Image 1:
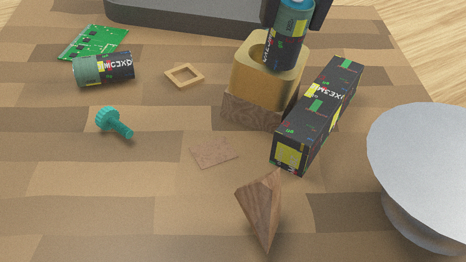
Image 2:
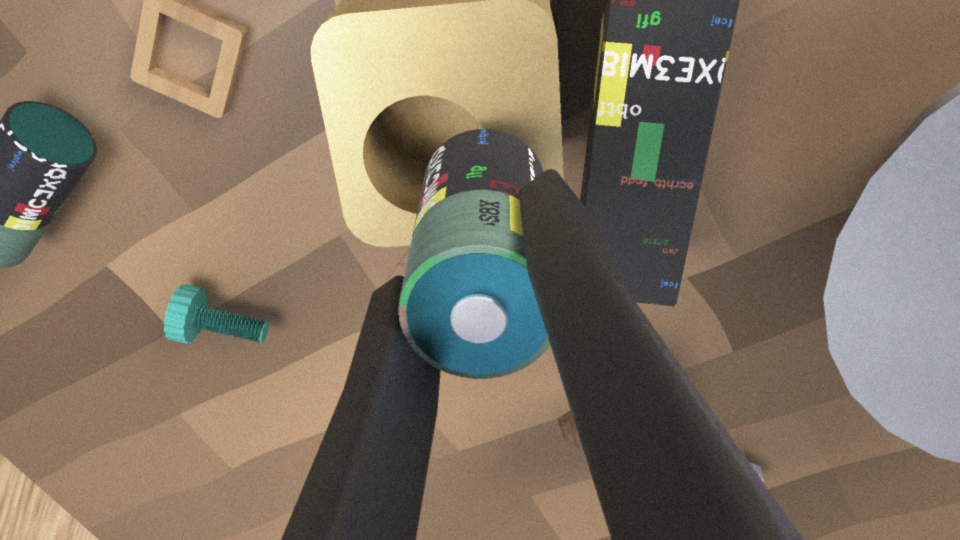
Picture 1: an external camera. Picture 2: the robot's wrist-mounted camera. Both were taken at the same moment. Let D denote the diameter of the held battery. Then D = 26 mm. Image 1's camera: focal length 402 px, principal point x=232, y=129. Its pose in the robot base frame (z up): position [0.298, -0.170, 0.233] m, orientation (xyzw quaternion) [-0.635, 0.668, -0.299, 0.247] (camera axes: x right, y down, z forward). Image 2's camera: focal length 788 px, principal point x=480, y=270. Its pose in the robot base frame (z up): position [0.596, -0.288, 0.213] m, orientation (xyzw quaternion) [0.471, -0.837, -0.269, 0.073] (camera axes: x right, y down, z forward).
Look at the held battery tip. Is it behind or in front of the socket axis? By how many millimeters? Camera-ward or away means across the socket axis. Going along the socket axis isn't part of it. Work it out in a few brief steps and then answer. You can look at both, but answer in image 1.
Image 1: tip at x=278, y=60, socket at x=265, y=54
Image 2: tip at x=484, y=185, socket at x=426, y=157
Let g be the gap along the axis, d the offset away from image 1's camera, and s the offset to the right in image 1
s ≈ 10.7 mm
In image 1 it looks -1.9 mm out along the axis: 0.82 g + 0.57 d - 0.01 s = -1.9
In image 2 it looks 3.1 mm out along the axis: 0.4 g - 0.8 d - 0.44 s = 3.1
Solving: g = 3.4 mm, d = -8.1 mm
Final answer: in front, 8.1 mm

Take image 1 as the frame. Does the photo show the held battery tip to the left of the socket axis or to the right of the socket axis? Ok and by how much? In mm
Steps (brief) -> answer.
Tip at x=278, y=60, socket at x=265, y=54
Gap along the axis ≈ 3.5 mm
Pushed straight in, it lands at x=277, y=64
Its miss has a component of 14.0 px to the right
Scale that way ≈ 1.31 px/mm
Offset = 14.0 / 1.31 = 10.7 mm
Final answer: right, 10.7 mm

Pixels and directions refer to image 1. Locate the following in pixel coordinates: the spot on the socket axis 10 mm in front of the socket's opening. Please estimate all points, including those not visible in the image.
x=268, y=43

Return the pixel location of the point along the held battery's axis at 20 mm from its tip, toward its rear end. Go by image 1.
x=285, y=38

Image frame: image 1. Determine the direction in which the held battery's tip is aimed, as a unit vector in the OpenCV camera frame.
[-0.15, 0.67, 0.72]

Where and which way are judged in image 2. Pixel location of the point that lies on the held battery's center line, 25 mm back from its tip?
x=482, y=241

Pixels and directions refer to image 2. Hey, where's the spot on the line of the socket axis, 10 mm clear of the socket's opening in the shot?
x=422, y=177

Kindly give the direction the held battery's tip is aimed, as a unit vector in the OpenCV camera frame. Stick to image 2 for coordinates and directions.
[0.02, -0.51, 0.86]

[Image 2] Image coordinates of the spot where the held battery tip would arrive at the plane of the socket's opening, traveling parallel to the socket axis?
x=484, y=178

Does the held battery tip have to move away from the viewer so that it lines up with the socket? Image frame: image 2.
no
